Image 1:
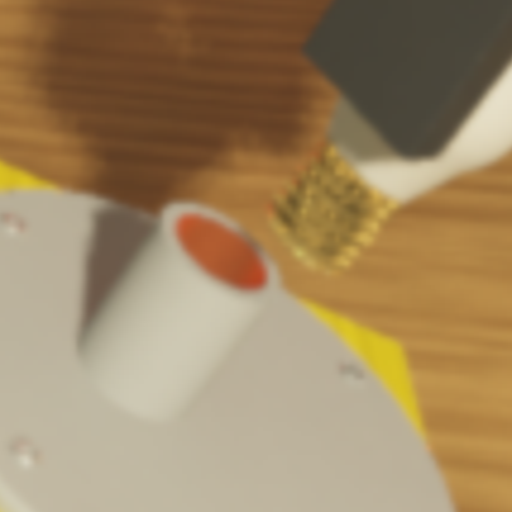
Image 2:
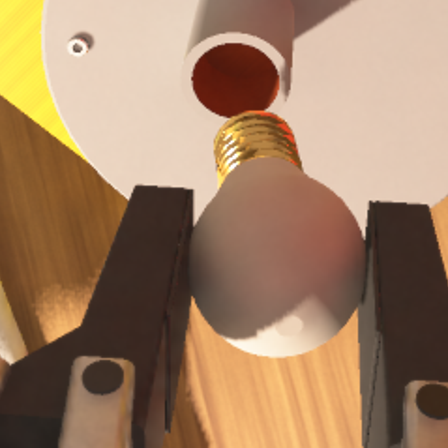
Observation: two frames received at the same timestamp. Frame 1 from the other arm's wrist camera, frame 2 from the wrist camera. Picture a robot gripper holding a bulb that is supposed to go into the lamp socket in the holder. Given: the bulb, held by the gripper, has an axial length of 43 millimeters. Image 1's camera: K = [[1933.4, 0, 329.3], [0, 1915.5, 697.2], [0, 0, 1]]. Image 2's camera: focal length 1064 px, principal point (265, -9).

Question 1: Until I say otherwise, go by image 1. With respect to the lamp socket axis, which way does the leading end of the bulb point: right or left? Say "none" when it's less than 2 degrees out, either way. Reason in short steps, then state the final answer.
Leading end at (302, 242)
10 mm back along its center line: (349, 186)
If it were straight, that would be at (343, 186)
The difference has a component of 4.7 px right
At about 7.61 px/mm, that's 4.7 / 7.61 = 0.6 mm
Its rear end leans asin(0.6 / 10) = 3° that way, so its leading end points left
So: Left
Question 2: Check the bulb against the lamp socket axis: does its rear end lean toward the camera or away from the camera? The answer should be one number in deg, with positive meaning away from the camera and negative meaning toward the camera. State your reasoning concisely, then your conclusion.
If it were straight, the bulb would be seen about 64° from end-on
It's seen about 73° from end-on
Its rear end leans 73 - 64 = 9° away from the camera, so its leading end points toward the camera
So: 9
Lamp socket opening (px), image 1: (221, 252)
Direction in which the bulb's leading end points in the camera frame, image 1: [-0.63, 0.64, 0.44]
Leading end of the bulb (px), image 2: (254, 143)
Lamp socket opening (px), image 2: (235, 81)
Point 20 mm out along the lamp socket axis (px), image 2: (225, 148)
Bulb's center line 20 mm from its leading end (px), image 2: (268, 218)
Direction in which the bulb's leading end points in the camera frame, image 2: [-0.12, -0.44, 0.89]
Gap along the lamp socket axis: 8.1 mm
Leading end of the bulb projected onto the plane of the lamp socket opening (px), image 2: (257, 116)
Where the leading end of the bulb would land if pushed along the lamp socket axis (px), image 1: (270, 284)
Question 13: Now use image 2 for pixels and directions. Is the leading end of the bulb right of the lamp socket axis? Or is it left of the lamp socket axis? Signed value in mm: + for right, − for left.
4.5
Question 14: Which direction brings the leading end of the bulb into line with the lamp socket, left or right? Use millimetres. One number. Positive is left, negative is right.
4.5
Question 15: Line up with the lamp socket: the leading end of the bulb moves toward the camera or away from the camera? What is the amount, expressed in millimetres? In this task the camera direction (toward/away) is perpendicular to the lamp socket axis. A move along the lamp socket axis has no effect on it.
Toward, 6.5 mm
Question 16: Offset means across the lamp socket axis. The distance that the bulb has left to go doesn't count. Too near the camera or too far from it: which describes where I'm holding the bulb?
Too far from it.
